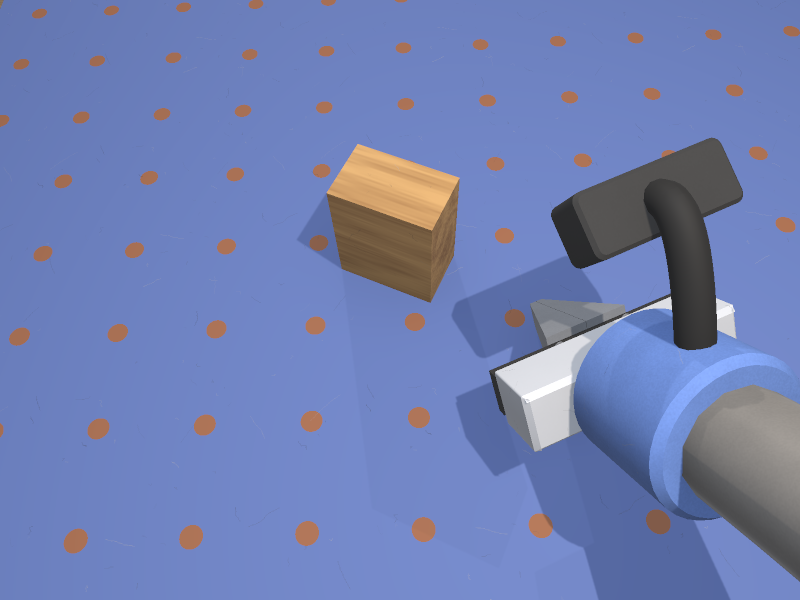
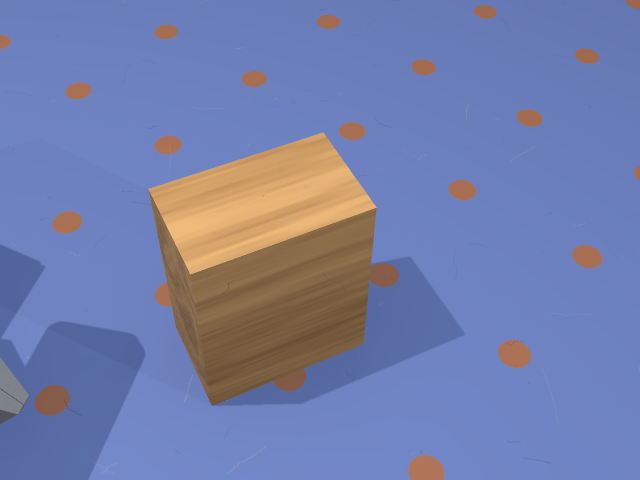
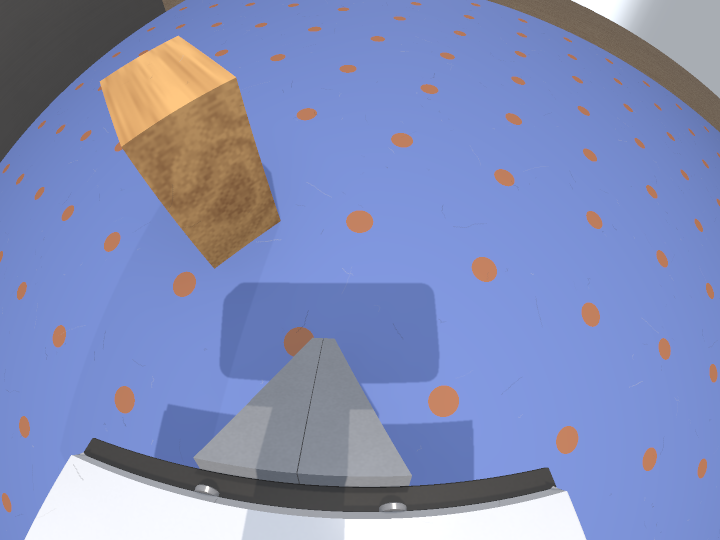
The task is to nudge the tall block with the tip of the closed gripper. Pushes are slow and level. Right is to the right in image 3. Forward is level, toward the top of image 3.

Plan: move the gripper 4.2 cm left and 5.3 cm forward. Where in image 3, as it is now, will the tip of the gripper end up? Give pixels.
(228, 217)

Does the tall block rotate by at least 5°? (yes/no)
no

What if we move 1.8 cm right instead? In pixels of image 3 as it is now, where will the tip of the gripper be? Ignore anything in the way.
(379, 354)
